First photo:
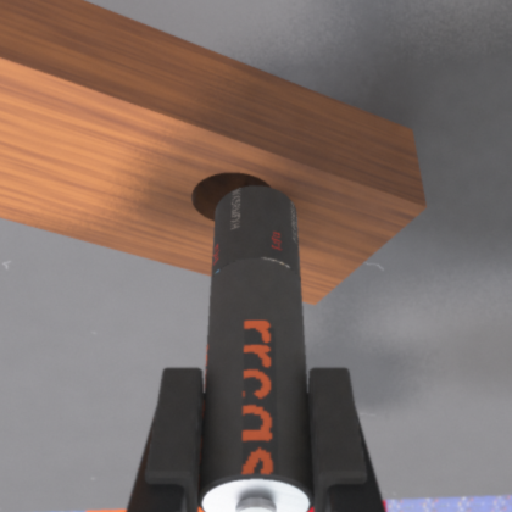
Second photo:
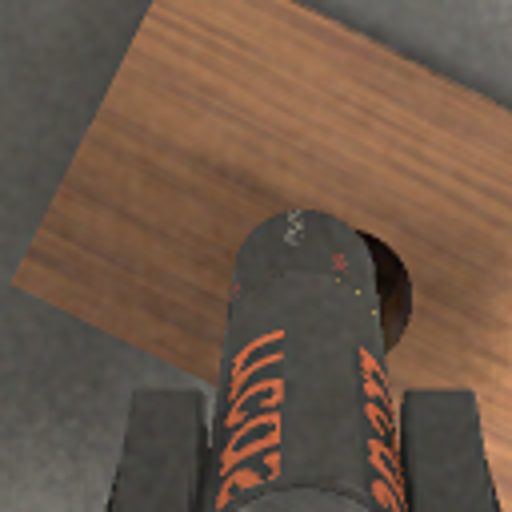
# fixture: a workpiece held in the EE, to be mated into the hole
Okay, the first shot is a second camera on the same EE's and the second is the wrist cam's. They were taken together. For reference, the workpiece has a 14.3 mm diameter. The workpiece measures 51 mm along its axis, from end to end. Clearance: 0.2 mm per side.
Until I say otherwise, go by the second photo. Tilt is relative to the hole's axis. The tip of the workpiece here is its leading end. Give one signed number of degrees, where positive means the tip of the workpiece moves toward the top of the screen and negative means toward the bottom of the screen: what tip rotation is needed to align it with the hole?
-8
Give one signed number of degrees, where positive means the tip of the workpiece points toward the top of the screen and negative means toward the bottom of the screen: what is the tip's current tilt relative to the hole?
8
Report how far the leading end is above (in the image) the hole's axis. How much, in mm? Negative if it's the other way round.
+2.7
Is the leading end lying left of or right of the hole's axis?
Left
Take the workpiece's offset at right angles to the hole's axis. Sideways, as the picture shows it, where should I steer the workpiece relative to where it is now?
Further right
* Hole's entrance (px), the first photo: (233, 199)
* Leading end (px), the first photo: (255, 214)
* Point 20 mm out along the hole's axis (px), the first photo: (229, 301)
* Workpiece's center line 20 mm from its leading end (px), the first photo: (255, 306)
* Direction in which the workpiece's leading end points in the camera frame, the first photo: [0.00, -0.65, 0.76]
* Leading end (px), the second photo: (303, 275)
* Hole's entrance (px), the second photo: (341, 299)
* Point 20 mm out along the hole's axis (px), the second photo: (350, 359)
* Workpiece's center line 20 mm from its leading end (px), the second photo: (303, 366)
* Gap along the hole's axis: 1.1 mm
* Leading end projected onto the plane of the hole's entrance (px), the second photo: (303, 273)
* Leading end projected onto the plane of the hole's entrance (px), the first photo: (256, 209)
